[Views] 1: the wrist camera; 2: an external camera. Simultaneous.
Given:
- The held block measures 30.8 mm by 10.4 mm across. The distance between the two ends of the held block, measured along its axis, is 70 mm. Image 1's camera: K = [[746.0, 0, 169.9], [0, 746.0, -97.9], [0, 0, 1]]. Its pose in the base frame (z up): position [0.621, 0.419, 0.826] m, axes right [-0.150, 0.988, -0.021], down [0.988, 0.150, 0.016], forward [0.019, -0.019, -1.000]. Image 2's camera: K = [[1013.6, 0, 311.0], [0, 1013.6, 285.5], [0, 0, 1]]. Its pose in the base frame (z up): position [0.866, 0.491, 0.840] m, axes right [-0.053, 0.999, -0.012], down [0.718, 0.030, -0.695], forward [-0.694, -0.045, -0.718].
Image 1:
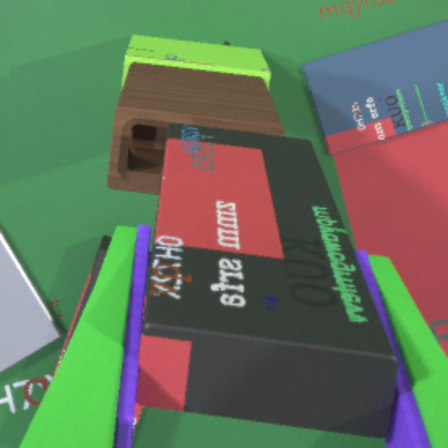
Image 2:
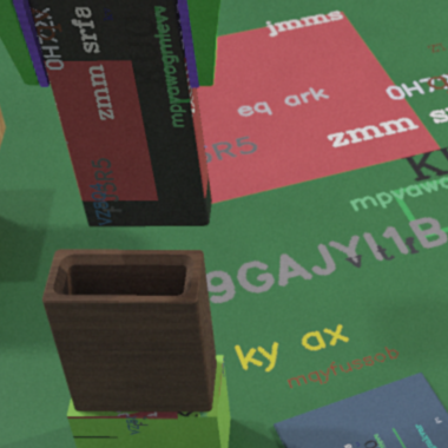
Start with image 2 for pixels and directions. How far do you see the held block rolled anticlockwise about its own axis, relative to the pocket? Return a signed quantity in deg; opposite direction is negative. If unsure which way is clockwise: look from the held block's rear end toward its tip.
0

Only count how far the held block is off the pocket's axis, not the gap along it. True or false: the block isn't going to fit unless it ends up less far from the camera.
True

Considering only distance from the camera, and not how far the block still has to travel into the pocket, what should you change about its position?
Move it closer to the camera

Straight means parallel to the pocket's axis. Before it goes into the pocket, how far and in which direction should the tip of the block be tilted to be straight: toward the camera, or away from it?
2° toward the camera

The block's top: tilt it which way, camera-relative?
Away from the camera.

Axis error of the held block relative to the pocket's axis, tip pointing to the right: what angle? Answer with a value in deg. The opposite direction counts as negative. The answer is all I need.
+1

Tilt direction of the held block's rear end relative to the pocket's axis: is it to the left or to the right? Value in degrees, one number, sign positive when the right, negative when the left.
-1
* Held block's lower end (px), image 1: [237, 154]
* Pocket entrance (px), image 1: [195, 157]
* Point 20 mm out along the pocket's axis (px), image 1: [196, 192]
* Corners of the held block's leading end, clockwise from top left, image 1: [168, 121], [312, 139], [306, 187], [162, 169]
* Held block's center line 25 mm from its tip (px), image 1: [243, 208]
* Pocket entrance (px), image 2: [124, 274]
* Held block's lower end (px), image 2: [150, 212]
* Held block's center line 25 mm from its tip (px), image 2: [135, 136]
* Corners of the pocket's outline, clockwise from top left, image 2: [68, 259], [186, 259], [182, 290], [60, 290]
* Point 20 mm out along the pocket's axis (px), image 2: [112, 217]
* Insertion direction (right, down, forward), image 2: [0.01, 0.70, 0.72]
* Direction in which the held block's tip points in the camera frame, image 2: [0.03, 0.67, 0.75]
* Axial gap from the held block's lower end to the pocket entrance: 15.1 mm
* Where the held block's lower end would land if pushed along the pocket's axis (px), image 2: [158, 255]
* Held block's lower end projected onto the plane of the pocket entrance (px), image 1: [232, 131]

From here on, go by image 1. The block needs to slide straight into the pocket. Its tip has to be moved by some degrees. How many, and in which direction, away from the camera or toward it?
2 degrees, away from the camera.

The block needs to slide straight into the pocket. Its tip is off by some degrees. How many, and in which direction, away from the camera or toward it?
2 degrees, toward the camera.
